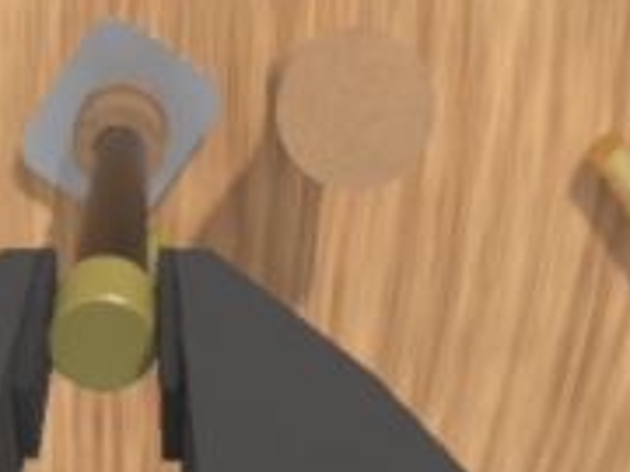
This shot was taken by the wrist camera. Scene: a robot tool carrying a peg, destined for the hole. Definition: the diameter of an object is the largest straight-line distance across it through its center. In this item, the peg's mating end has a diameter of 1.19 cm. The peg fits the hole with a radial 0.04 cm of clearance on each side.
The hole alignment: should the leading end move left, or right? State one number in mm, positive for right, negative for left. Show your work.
Leading end at [120, 151], hole at [119, 151]
Gap along the axis ≈ 11.5 mm
Pushed straight in, it lands at [121, 142]
Its miss has a component of 2.7 px right
Scale that way ≈ 4.26 px/mm
Offset = 2.7 / 4.26 = 0.6 mm
Answer: -0.6
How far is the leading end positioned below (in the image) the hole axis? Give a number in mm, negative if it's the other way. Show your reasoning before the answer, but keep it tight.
Leading end at [120, 151], hole at [119, 151]
Gap along the axis ≈ 11.5 mm
Pushed straight in, it lands at [121, 142]
Its miss has a component of 9.1 px toward the top of the picture
Scale that way ≈ 4.15 px/mm
Offset = 9.1 / 4.15 = 2.2 mm
Answer: -2.2
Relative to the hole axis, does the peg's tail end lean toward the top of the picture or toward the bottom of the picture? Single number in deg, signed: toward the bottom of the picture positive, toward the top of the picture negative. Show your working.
Leading end at [120, 151]
50 mm back along its center line: [112, 239]
If it were straight, that would be at [114, 211]
The difference has a component of 28.9 px toward the bottom of the picture
At about 5.89 px/mm, that's 28.9 / 5.89 = 4.9 mm
Its tail end leans asin(4.9 / 50) = 6° that way, so its leading end points toward the top of the picture
Answer: +6
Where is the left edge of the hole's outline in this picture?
[92, 151]
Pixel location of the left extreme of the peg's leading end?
[93, 151]
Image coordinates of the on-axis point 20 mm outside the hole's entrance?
[117, 169]
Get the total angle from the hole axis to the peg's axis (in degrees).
6
